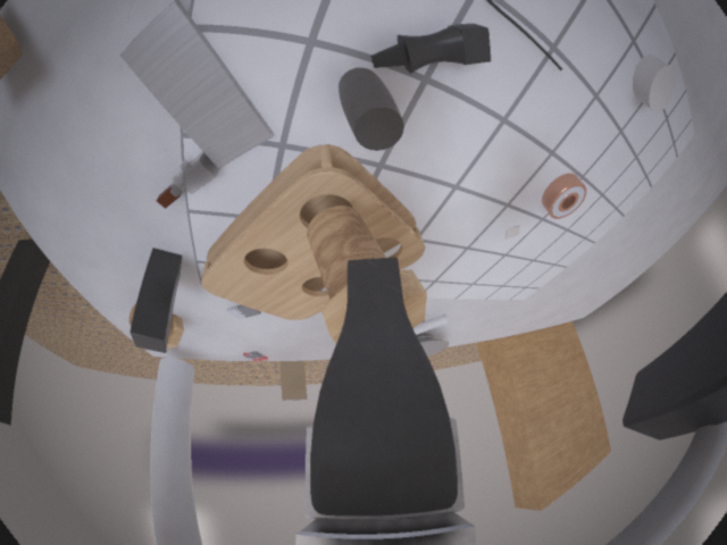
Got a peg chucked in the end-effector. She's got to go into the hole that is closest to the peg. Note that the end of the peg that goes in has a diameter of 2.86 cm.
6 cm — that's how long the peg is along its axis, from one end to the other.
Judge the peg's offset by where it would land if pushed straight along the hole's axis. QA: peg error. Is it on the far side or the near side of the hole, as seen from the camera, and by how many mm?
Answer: Near side, 3 mm

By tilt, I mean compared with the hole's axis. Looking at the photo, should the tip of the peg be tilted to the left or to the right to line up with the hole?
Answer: To the right.

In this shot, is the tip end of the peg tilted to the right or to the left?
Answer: It's tilted to the left.

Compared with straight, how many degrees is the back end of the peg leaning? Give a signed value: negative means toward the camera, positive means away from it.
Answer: -6°

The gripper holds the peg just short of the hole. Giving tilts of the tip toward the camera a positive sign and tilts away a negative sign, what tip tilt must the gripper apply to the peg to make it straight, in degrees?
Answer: +6°

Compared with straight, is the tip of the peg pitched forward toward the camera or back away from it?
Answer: The tip is pitched back away from the camera.

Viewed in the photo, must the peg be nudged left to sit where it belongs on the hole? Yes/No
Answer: Yes

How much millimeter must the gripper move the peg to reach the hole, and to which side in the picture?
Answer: 3 mm to the left
